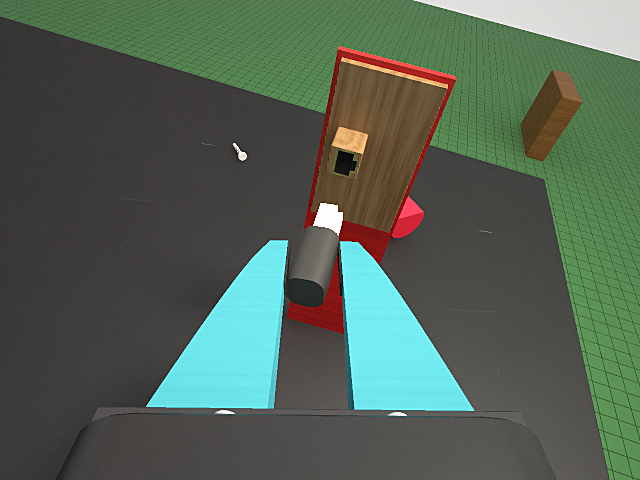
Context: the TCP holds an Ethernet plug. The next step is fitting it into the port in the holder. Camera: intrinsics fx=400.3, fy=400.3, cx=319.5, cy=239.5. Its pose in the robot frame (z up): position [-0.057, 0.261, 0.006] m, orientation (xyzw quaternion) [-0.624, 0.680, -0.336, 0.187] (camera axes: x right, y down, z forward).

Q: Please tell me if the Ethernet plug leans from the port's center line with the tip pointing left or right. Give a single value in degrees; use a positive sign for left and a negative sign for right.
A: 0.0

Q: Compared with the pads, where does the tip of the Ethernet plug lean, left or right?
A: right

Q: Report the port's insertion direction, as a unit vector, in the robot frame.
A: [0.93, -0.36, 0.00]

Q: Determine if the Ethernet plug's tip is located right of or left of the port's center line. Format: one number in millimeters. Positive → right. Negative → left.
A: 0.8

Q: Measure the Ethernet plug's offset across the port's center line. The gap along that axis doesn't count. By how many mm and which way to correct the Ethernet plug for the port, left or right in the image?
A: 0.8 mm left

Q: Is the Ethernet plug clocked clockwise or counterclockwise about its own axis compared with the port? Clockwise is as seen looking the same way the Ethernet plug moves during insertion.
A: counterclockwise

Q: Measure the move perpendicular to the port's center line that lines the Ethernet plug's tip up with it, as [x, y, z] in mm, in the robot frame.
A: [0.3, 0.7, 0.5]

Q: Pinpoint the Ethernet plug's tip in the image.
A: (329, 215)

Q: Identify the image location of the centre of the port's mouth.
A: (343, 163)

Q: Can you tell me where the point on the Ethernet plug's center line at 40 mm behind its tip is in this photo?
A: (305, 291)

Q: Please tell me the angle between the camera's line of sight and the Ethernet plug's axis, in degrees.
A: 41.1°

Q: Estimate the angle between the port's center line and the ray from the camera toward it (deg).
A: 33.6°

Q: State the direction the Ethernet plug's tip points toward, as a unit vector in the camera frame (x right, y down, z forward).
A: [0.21, -0.67, 0.71]

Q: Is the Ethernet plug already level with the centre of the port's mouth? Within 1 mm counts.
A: no

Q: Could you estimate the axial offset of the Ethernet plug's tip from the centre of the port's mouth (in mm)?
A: 37.6 mm

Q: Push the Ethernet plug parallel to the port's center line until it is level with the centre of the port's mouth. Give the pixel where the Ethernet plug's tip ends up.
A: (344, 164)
